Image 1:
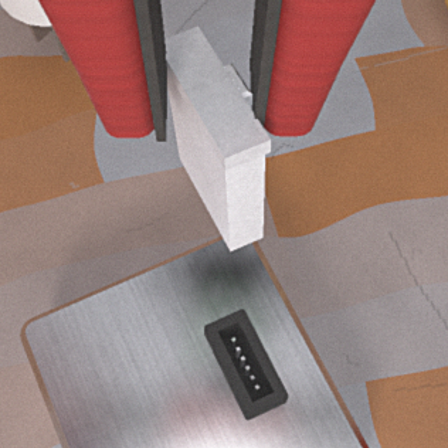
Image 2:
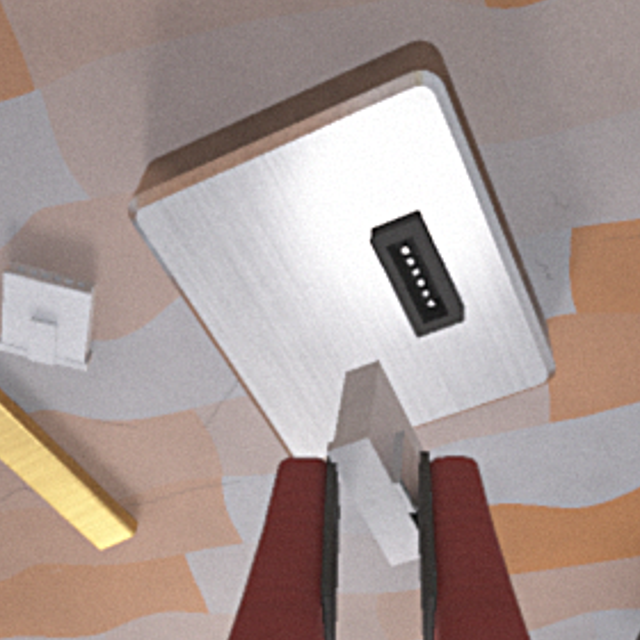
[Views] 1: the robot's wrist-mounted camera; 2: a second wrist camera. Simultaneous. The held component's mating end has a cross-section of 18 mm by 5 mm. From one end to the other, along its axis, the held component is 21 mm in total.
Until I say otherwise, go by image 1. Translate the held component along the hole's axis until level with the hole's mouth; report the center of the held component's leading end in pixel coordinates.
(223,321)
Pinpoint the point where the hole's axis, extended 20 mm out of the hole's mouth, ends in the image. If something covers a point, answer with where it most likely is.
(248,334)
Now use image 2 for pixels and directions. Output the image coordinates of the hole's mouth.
(418,281)
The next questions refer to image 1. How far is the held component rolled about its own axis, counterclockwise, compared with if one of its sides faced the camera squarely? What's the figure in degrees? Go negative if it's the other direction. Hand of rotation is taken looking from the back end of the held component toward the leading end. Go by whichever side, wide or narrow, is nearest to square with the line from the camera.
20.6
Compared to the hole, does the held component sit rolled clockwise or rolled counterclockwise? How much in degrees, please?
clockwise, 0.3°
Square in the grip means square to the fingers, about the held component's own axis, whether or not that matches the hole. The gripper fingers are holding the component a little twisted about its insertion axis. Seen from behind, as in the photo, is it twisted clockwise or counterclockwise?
Counterclockwise
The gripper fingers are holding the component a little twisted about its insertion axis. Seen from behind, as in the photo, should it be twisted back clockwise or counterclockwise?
Clockwise
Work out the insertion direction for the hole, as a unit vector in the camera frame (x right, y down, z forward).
[0.03, 0.30, 0.95]
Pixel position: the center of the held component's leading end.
(220,197)
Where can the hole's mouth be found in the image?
(245,361)
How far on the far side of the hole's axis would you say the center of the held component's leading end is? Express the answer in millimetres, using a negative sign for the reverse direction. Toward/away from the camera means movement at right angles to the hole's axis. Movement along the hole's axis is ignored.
9.6
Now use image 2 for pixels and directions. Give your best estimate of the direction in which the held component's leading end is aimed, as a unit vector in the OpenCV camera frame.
[0.04, -0.60, 0.80]
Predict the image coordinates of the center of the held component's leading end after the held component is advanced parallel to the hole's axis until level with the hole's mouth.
(393,234)
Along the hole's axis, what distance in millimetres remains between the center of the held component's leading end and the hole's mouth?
54.5 mm
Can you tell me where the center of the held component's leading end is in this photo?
(388,416)
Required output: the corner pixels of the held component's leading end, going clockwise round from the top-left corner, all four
(345,370), (379,358), (429,459), (397,469)
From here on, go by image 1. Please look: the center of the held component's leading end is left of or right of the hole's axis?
left
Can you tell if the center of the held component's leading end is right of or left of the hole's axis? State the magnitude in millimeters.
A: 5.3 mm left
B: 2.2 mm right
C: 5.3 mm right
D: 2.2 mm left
A
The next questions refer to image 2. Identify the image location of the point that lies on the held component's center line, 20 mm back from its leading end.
(380,502)
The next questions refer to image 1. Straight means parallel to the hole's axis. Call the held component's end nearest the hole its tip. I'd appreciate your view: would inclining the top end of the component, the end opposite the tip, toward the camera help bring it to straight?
Yes
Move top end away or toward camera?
toward
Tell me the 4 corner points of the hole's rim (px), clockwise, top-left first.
(217,331), (238,321), (274,392), (252,402)
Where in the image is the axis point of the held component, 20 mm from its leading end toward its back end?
(210,92)
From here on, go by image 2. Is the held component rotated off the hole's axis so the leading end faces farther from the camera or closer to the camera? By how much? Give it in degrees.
farther, 5.5°
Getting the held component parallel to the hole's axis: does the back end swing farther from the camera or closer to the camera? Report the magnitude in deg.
farther, 5.5°
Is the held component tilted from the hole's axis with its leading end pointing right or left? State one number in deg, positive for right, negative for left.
2.0
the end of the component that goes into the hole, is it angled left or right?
right
